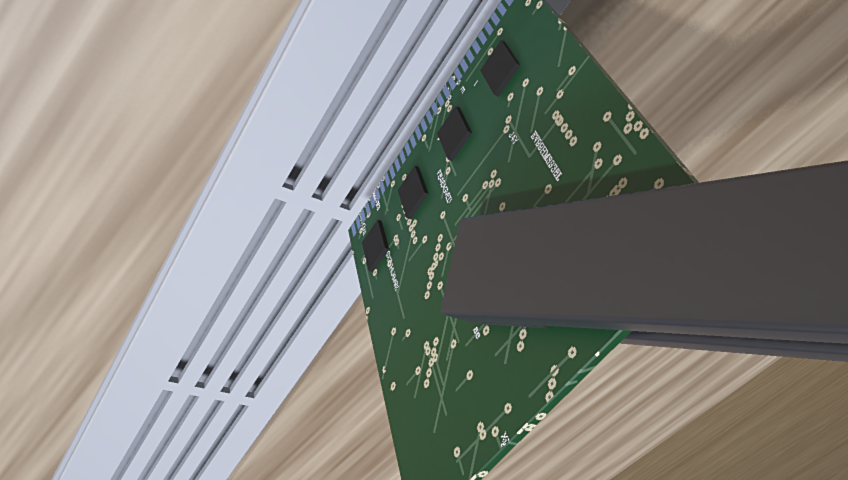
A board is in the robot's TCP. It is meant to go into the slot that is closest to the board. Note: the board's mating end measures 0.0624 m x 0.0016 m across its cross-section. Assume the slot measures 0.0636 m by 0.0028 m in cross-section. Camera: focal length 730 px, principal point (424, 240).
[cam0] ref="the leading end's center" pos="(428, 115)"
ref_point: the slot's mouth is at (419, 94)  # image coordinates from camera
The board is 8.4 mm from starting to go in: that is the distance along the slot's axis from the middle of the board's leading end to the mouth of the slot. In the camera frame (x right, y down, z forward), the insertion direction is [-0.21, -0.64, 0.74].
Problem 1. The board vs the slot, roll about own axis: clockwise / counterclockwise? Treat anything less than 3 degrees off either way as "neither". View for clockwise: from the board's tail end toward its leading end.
neither

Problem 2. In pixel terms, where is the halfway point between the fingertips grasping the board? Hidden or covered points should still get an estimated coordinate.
(488, 277)

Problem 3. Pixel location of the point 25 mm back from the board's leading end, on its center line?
(460, 191)

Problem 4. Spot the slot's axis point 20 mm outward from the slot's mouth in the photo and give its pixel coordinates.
(441, 148)

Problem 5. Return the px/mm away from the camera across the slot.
4.3

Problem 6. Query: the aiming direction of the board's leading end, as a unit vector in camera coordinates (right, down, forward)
[-0.21, -0.64, 0.74]

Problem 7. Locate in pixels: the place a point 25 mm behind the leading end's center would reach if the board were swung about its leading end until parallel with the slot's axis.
(460, 191)

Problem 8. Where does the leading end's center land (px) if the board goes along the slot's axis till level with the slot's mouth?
(419, 94)
